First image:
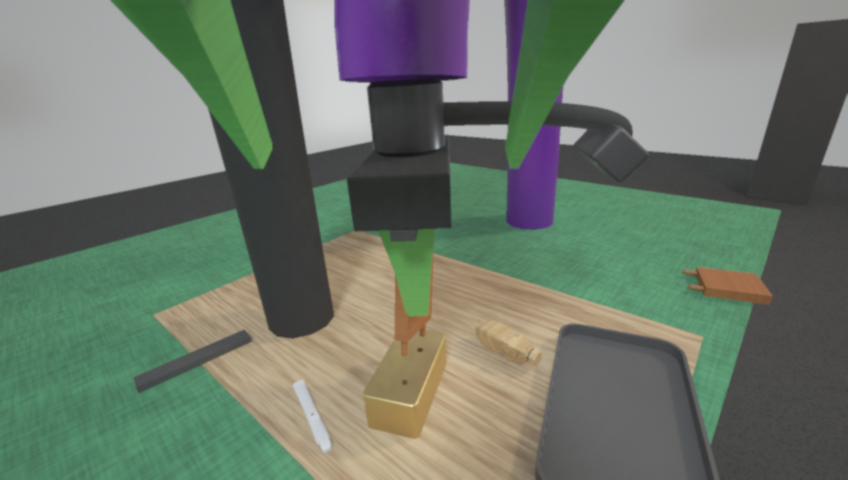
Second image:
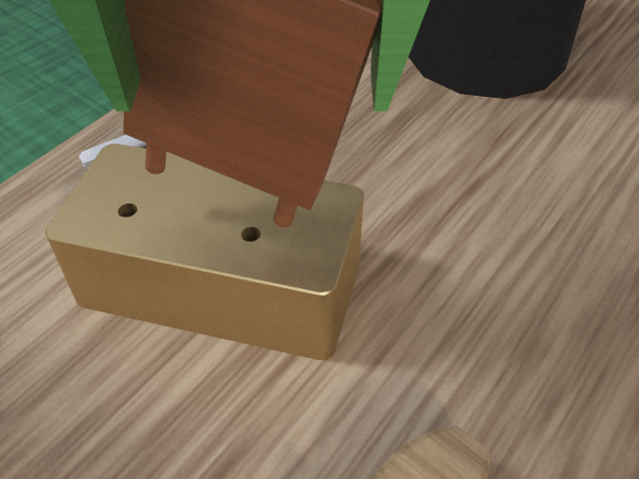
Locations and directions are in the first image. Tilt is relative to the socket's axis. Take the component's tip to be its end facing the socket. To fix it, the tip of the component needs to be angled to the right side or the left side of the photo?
It needs to be angled to the right side.
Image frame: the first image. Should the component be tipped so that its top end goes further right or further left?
left
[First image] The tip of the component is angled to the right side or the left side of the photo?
It is angled to the left side.
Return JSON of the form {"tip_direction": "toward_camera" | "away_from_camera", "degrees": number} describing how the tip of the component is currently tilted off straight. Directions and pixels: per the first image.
{"tip_direction": "toward_camera", "degrees": 13}
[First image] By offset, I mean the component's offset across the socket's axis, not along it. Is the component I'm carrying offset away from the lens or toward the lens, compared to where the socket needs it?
It's offset away from the lens.
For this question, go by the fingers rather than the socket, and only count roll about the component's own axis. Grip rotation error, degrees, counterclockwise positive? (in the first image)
-18°
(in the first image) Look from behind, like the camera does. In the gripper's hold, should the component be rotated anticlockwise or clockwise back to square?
It should be rotated anticlockwise by 18 degrees.
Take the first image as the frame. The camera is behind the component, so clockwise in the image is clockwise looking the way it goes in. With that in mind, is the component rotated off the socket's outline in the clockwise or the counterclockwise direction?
It's rotated off in the clockwise direction.
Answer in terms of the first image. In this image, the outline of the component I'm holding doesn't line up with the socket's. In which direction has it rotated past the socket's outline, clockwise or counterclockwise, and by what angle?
Clockwise, 3°.
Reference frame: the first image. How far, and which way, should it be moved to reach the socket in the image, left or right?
2 mm left
